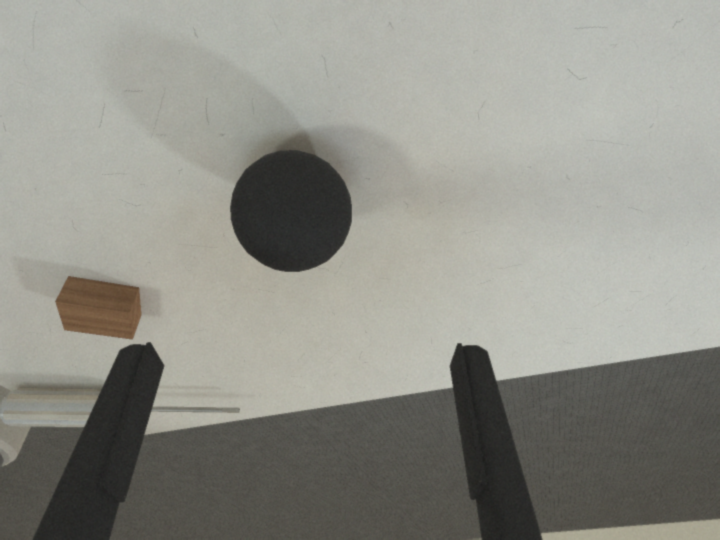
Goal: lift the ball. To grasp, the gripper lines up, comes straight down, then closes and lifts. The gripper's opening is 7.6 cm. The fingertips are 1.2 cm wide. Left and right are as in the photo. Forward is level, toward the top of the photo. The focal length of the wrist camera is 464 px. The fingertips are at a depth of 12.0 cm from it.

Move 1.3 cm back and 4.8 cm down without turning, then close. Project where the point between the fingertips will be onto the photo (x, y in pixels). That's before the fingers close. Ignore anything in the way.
[318, 251]

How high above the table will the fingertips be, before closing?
1.9 cm

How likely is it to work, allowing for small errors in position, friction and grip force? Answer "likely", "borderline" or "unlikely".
unlikely

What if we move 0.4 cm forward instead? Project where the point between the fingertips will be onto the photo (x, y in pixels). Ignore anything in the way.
[305, 346]

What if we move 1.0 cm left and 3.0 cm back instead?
[282, 404]
